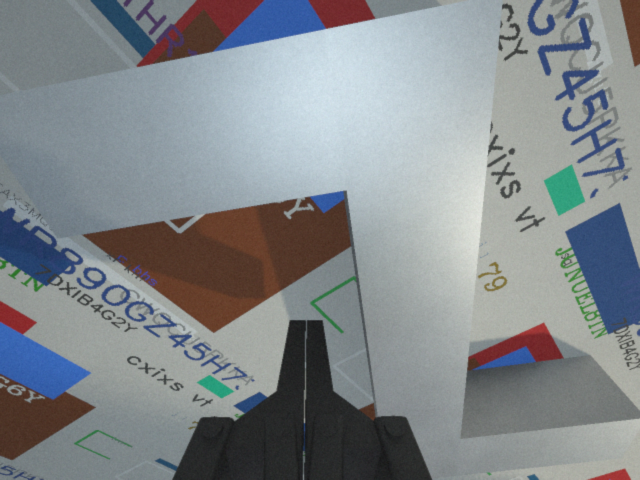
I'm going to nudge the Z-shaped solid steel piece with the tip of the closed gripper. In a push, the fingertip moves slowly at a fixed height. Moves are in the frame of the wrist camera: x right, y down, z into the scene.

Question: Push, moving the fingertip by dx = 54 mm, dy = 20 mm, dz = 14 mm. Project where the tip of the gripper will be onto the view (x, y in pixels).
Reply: (451, 382)

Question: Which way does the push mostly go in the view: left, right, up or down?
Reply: right

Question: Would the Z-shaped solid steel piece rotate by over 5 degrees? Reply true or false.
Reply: true

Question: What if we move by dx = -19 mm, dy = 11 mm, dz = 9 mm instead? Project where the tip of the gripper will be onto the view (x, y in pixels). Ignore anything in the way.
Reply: (253, 362)

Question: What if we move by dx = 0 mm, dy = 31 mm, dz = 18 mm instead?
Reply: (307, 405)

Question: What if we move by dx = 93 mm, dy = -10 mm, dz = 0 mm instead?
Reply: (586, 307)

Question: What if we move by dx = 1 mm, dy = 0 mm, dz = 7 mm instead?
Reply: (308, 332)

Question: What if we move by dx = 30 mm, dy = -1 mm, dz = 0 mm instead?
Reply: (398, 335)
